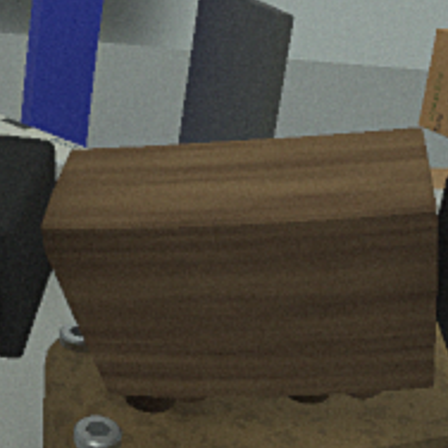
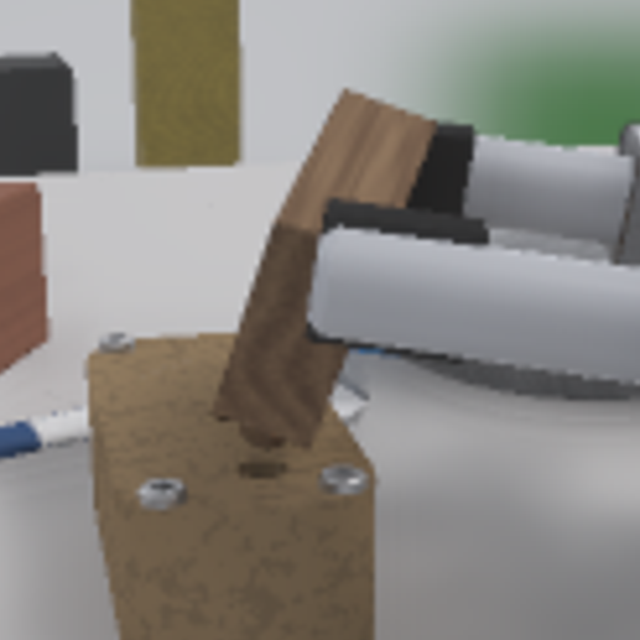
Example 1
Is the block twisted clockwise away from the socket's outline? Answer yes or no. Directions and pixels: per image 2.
Yes

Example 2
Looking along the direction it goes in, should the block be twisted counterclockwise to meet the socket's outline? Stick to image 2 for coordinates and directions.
Yes.

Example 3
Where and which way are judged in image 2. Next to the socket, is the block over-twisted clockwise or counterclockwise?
clockwise

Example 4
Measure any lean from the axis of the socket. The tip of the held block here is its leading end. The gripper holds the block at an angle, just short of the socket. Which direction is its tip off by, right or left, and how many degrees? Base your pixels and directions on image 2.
Left, 16.4 degrees

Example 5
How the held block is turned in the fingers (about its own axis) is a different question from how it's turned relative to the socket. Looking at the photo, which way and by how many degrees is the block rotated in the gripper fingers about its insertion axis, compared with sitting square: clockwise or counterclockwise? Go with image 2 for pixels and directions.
clockwise, 4.9°

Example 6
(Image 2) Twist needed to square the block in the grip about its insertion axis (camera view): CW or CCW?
CCW

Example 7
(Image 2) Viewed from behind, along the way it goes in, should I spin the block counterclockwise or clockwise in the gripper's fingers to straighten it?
counterclockwise

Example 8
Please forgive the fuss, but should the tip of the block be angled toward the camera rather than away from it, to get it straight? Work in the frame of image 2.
Yes

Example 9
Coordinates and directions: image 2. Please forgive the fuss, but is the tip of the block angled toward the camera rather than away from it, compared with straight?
No

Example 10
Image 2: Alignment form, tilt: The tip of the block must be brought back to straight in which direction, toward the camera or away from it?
The tip must be brought back 19.5° toward the camera.

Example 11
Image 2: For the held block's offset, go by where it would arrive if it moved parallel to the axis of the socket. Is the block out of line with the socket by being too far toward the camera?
No

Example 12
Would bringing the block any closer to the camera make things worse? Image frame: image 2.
No

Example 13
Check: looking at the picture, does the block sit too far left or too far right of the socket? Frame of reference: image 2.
Too far right
